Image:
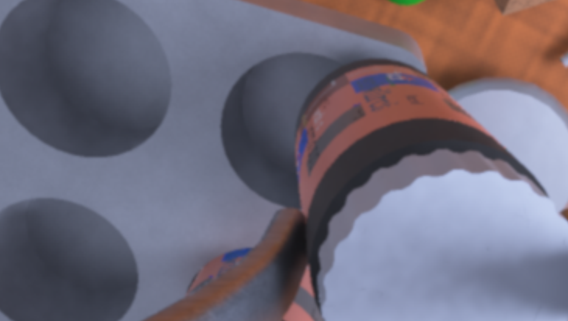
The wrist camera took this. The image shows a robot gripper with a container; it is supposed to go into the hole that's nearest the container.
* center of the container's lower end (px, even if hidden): (376, 138)
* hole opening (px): (303, 134)
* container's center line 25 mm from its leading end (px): (388, 162)
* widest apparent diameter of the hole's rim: 166 px
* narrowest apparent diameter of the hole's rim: 155 px
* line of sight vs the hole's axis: 16.6°
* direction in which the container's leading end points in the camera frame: [-0.23, -0.35, 0.91]
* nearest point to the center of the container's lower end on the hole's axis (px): (301, 139)
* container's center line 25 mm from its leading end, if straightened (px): (374, 161)
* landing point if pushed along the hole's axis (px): (376, 132)
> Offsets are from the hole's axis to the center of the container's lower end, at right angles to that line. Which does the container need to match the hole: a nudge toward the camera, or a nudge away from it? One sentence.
It needs a nudge away from the camera.
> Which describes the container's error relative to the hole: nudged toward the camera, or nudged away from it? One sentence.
It's nudged toward the camera.
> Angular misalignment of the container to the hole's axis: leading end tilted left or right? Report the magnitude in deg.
left, 8.8°
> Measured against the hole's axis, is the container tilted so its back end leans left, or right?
right
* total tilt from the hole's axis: 9.0°
